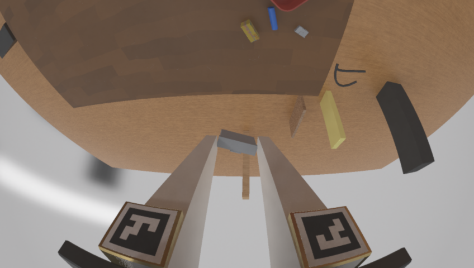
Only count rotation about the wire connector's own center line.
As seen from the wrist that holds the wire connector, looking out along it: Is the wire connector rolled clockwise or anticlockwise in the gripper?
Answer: clockwise

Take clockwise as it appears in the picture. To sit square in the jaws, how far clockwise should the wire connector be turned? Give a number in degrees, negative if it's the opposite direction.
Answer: -15
